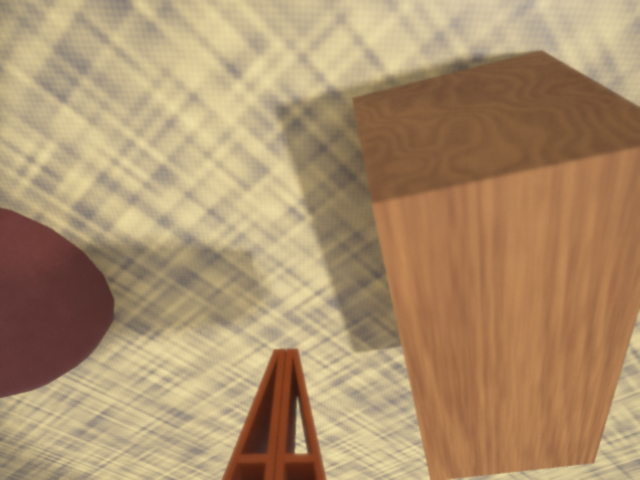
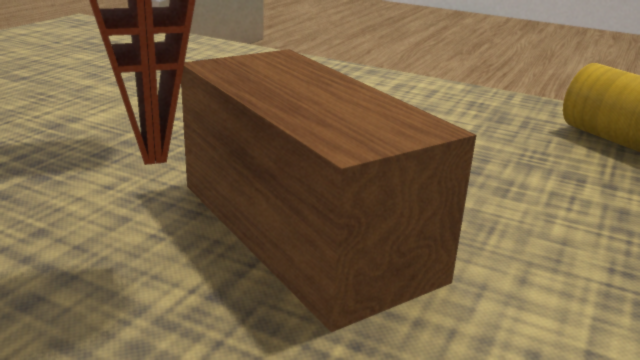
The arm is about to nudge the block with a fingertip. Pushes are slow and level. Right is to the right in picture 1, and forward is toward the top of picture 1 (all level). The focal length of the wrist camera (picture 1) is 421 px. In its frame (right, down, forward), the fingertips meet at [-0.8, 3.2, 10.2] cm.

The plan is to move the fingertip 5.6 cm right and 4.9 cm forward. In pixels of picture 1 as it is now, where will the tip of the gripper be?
[600, 197]

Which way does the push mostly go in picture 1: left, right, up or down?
right

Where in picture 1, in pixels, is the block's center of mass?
[479, 290]

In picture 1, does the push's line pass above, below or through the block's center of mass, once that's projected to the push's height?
Above it

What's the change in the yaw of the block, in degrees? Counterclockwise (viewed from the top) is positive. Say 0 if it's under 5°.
-41

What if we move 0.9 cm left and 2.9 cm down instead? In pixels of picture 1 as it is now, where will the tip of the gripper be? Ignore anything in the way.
[265, 287]

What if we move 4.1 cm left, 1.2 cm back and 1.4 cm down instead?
[149, 355]

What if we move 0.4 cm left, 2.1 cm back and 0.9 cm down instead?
[279, 389]

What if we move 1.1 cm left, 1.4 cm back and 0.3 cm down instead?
[249, 393]

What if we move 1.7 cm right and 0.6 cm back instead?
[359, 385]

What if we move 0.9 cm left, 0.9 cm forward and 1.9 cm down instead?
[257, 288]

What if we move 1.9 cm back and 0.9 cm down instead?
[293, 382]
